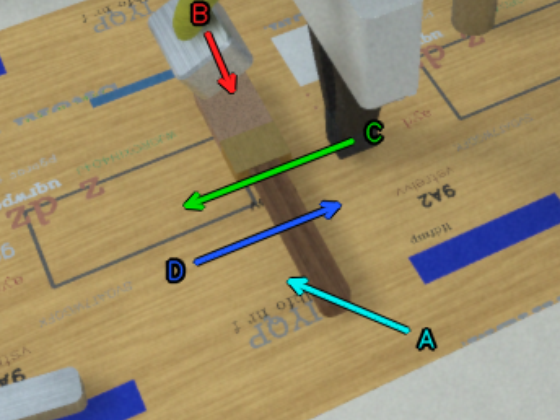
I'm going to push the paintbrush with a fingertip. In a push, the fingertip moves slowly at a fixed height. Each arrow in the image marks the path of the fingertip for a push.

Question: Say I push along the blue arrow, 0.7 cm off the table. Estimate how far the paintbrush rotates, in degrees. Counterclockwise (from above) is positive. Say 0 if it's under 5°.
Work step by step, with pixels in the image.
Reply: The push goes from [196, 262] to [337, 205].
In the image, it goes mostly right.
The center of mass is at [267, 173].
The push's line passes below the center of mass.
Pushing right, below the center of mass, turns it counterclockwise.
Answer: 32
